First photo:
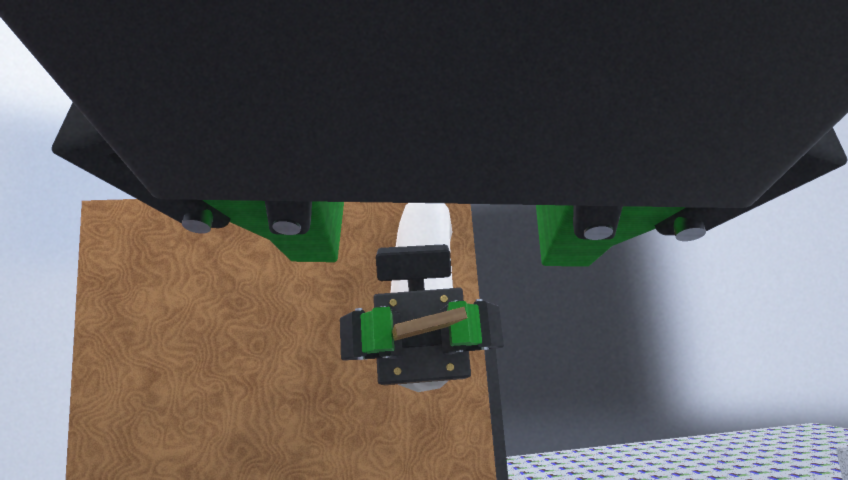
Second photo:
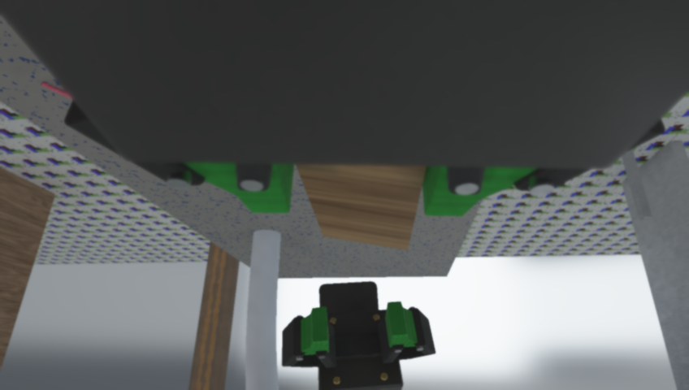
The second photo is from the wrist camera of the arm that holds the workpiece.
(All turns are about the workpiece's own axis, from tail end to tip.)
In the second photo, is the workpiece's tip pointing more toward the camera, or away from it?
away
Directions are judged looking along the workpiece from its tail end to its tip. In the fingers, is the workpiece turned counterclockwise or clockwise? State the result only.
clockwise
